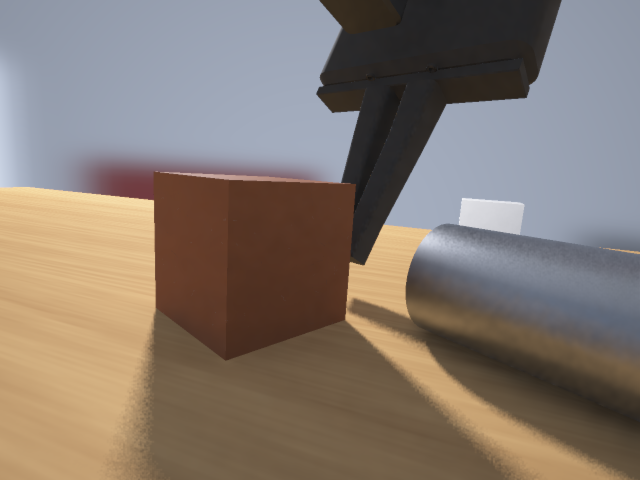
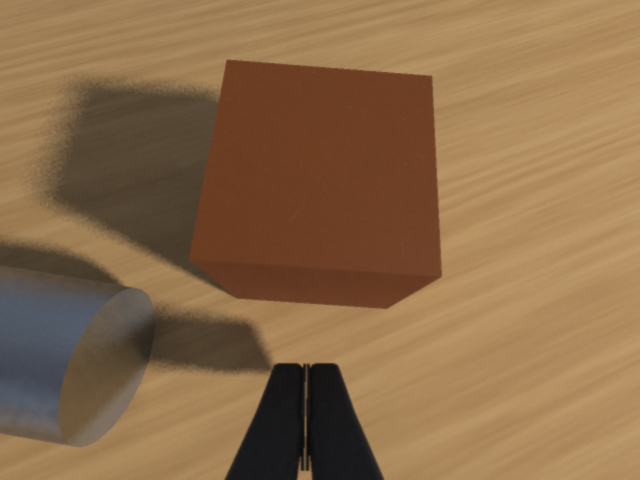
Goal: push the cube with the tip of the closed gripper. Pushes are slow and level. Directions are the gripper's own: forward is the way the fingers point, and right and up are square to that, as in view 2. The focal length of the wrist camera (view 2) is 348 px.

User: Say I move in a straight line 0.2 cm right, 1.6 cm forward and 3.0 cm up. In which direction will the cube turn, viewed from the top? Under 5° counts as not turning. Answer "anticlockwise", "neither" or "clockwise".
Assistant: neither

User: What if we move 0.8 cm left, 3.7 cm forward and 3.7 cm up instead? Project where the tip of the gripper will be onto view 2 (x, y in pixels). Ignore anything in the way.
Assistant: (284, 232)
